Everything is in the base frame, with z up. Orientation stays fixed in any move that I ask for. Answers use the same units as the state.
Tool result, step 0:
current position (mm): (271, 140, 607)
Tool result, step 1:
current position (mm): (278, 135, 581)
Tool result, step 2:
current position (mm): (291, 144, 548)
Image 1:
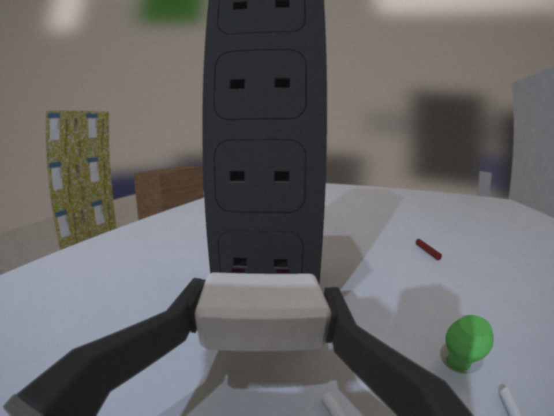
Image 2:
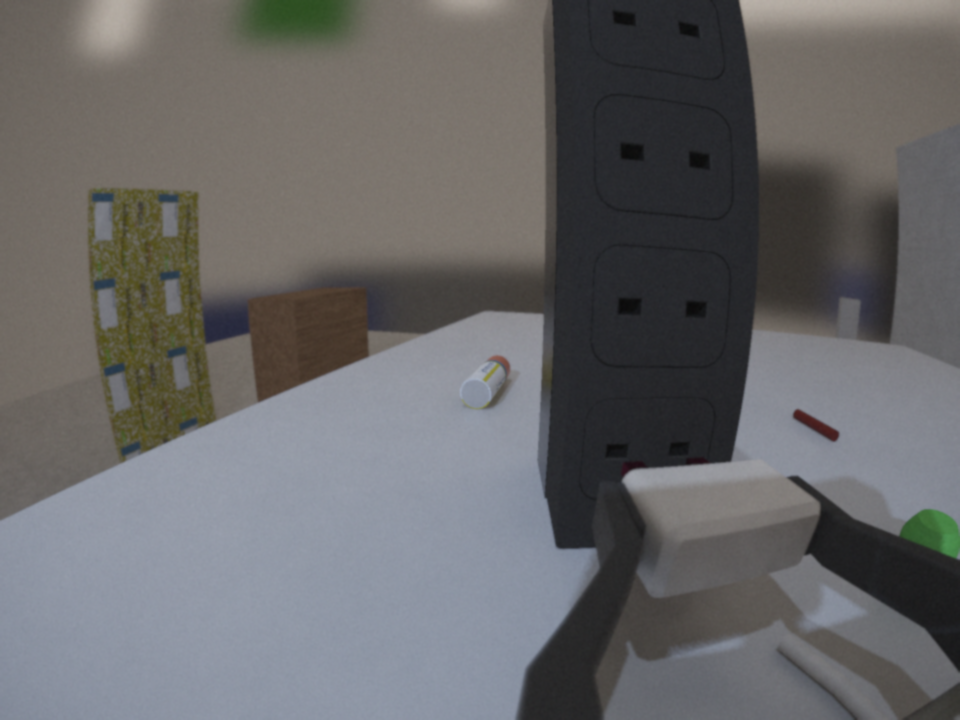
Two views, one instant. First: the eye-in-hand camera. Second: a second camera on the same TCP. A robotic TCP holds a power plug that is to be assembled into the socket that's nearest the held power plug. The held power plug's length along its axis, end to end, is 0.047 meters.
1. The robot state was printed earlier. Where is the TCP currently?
(291, 144, 548)
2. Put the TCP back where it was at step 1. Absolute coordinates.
(278, 135, 581)
